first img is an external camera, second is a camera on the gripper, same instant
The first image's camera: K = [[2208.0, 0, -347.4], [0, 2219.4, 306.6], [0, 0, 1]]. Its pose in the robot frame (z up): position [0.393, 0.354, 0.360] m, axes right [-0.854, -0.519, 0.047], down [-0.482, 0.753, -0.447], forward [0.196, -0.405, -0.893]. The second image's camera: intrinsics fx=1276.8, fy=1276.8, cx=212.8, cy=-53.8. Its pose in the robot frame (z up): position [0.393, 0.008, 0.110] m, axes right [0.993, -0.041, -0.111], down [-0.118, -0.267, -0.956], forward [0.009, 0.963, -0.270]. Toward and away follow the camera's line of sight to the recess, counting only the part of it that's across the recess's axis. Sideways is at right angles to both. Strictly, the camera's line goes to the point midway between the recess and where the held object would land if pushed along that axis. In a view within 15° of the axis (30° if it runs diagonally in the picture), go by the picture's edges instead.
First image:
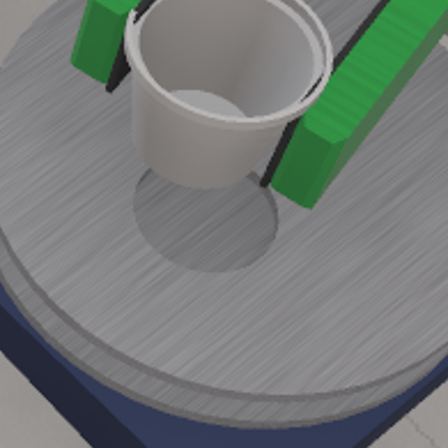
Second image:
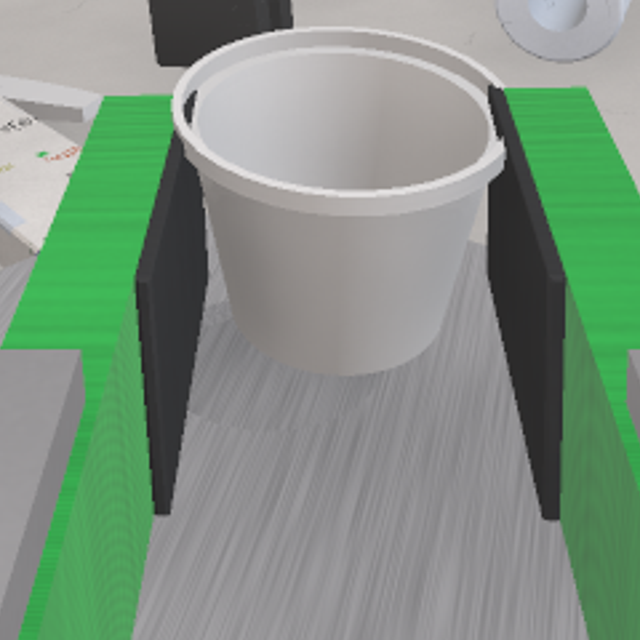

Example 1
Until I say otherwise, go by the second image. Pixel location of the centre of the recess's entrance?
(270,357)
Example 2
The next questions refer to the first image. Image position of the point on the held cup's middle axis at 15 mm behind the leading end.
(216,80)
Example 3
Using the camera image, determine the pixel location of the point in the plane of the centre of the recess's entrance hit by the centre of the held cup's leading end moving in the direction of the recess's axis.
(183,170)
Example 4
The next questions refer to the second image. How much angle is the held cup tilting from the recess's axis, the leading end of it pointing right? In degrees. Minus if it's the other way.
-2
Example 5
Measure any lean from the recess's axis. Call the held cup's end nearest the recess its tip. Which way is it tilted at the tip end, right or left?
left
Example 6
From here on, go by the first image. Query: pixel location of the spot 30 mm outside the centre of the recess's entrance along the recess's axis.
(245,111)
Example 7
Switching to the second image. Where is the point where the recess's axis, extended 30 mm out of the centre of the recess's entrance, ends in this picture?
(262,112)
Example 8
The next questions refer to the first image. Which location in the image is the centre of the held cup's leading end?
(195,138)
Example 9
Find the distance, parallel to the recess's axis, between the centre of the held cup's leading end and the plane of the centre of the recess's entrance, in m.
0.0102 m
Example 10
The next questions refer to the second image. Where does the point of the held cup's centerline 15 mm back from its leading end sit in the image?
(339,181)
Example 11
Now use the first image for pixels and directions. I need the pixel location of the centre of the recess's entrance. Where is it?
(205,210)
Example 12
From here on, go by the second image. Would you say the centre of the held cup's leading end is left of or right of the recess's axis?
right
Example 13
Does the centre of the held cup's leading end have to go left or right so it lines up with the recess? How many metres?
0.0073 m left
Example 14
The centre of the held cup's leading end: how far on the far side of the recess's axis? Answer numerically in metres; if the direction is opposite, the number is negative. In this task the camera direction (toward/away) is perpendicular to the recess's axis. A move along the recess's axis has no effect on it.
-0.0050
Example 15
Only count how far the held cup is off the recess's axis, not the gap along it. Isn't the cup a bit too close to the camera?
Yes
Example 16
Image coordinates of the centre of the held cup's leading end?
(335,303)
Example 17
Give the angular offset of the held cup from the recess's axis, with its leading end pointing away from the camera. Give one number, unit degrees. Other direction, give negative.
+5
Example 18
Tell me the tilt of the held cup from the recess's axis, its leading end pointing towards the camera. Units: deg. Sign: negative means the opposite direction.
-5
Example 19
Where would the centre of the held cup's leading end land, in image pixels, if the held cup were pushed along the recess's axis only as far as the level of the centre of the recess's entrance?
(336,384)
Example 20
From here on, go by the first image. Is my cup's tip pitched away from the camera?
No.
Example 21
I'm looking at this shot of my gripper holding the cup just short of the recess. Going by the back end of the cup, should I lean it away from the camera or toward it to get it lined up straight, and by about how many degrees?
Toward the camera, 5°
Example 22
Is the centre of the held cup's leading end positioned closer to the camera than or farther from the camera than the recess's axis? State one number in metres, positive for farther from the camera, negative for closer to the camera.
+0.0065
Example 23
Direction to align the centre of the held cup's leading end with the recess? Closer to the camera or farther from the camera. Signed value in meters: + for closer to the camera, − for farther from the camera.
+0.0065
